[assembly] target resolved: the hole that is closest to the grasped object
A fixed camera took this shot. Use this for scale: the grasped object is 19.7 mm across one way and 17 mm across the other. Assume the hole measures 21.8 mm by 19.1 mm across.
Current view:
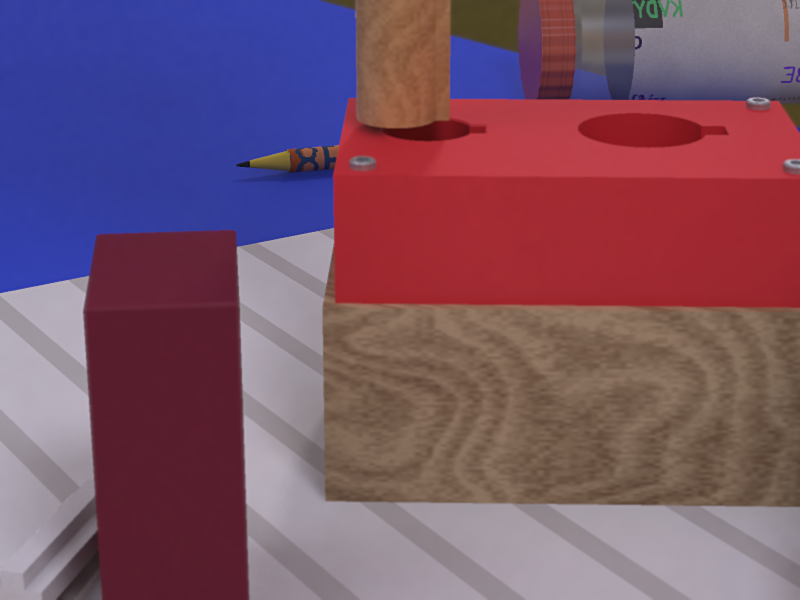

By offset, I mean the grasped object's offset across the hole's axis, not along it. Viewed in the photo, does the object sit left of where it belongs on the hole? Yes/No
Yes
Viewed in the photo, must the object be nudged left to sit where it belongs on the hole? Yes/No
No
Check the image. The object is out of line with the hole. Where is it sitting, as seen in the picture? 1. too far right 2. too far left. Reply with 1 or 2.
2
